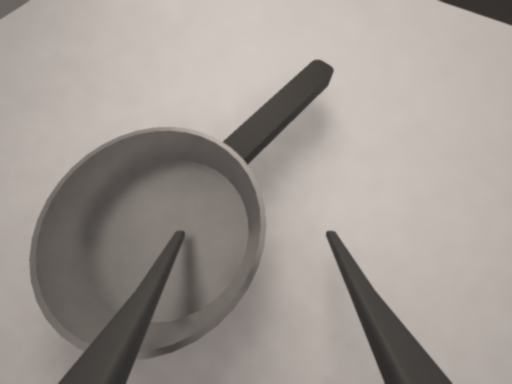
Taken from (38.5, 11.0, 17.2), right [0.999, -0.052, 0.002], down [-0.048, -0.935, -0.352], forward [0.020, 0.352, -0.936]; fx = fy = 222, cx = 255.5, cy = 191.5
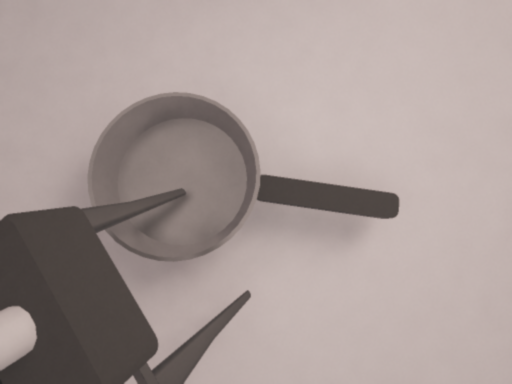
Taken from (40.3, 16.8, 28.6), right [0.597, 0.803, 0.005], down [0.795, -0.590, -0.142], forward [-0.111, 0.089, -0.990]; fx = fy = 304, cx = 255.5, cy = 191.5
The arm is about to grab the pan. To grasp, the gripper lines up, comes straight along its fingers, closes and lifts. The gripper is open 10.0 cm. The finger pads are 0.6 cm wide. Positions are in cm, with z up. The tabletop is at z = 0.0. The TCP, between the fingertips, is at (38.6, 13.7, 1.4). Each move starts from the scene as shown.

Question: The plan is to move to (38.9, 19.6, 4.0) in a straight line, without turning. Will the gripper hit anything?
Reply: No.

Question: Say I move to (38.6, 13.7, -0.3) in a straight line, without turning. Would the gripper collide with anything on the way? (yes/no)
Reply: yes

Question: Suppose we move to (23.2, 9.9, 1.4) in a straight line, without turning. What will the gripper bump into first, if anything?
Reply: The pan
